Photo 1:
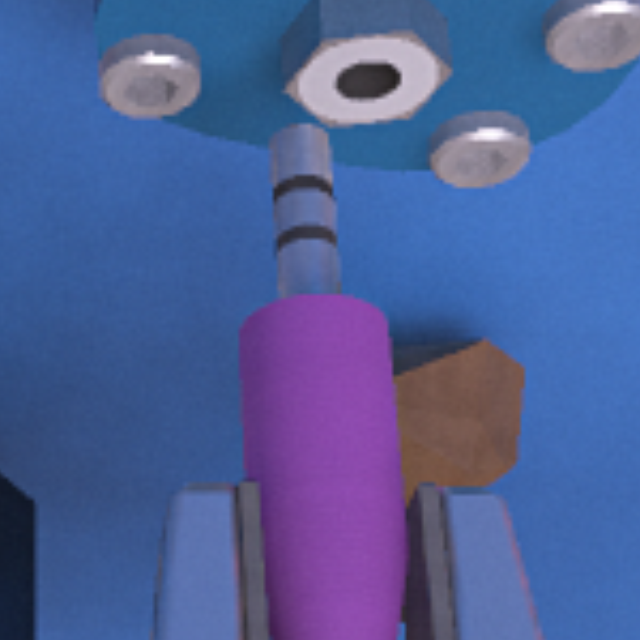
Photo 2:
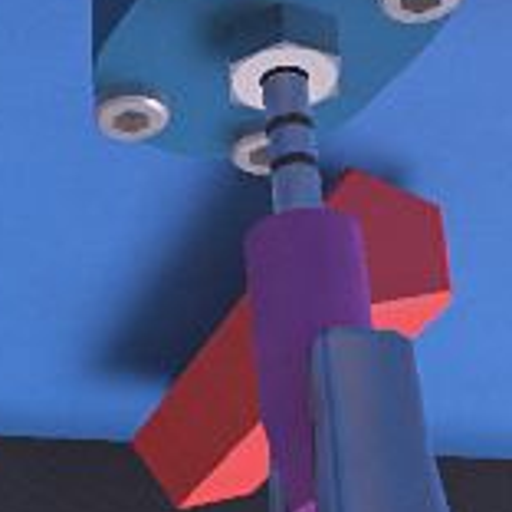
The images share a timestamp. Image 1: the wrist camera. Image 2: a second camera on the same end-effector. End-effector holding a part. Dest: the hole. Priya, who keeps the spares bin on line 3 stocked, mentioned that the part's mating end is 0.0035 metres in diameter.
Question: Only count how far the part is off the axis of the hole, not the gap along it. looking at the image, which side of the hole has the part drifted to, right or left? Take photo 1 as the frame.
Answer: left
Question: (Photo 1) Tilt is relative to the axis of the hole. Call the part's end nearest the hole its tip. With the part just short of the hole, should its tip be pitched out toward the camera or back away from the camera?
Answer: Out toward the camera
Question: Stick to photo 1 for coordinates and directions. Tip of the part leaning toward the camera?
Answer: No
